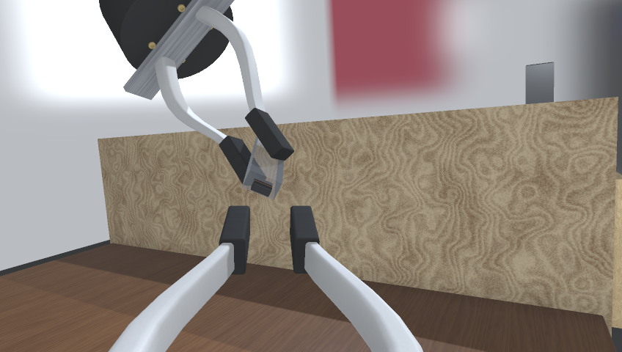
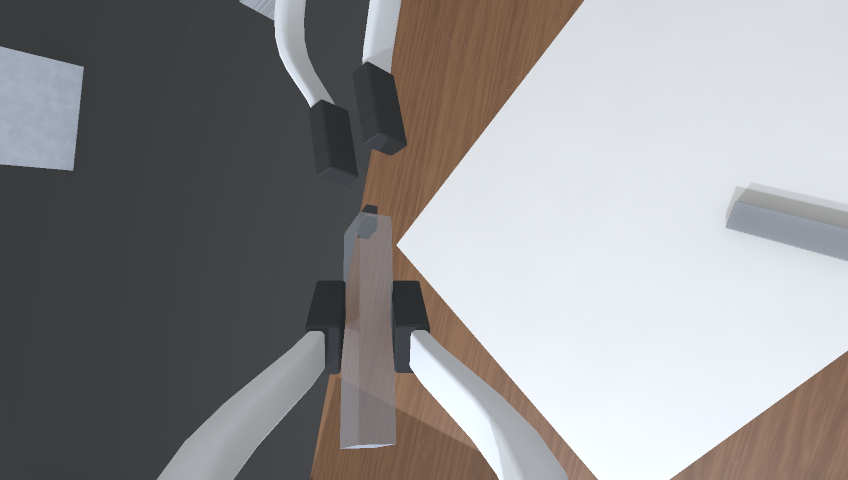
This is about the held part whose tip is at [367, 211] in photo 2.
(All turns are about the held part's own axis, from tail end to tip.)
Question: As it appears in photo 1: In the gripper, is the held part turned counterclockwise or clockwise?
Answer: Counterclockwise
